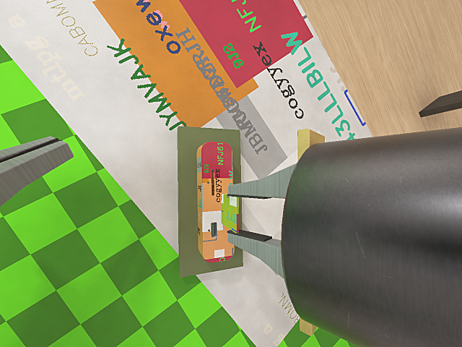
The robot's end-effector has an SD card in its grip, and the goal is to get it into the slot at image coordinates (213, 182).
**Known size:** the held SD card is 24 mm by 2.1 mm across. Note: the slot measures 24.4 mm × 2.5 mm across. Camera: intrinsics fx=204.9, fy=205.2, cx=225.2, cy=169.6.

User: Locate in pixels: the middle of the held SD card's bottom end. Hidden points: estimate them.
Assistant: (222, 208)
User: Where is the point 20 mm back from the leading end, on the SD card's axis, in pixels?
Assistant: (231, 212)
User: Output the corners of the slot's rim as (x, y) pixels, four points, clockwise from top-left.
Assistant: (211, 169), (214, 169), (214, 195), (212, 195)
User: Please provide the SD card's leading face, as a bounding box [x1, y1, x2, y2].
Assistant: [221, 193, 223, 223]
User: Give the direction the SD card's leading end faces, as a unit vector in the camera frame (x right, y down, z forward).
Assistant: [-0.33, 0.04, 0.94]
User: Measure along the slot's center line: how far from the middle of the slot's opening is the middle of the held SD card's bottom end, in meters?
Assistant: Hard to tell at this size: probably 0.0080 to 0.0280 m. A closer look would help.
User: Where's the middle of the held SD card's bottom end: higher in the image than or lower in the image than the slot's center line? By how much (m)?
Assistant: 0.0197 m lower
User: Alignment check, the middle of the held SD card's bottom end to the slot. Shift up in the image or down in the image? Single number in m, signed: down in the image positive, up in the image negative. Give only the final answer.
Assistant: -0.0197
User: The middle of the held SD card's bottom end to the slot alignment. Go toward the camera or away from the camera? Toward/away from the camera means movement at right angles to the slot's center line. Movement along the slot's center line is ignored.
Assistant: Toward
